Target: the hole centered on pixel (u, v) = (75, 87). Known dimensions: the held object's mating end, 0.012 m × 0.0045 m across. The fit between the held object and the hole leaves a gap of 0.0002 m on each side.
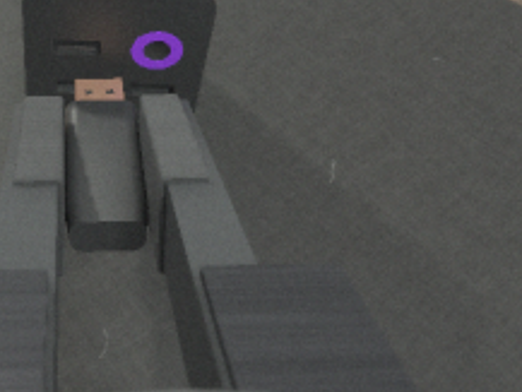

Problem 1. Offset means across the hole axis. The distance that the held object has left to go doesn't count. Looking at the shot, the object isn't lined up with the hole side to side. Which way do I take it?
Left

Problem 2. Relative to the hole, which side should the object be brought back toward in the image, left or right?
Left

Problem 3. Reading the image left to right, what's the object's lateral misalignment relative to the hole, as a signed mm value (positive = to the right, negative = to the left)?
+6.0 mm

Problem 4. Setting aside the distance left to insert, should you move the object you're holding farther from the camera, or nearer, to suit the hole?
Farther

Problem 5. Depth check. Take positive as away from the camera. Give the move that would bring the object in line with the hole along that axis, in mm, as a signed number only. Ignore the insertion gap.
+7.0

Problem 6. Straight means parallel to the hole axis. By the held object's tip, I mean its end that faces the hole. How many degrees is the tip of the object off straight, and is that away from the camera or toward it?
10°, away from the camera

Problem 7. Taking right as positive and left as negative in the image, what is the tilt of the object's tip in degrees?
-3°

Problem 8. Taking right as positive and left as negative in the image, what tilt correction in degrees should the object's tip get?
3°

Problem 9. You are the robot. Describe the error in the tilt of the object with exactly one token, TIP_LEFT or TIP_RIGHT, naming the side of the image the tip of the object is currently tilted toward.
TIP_LEFT
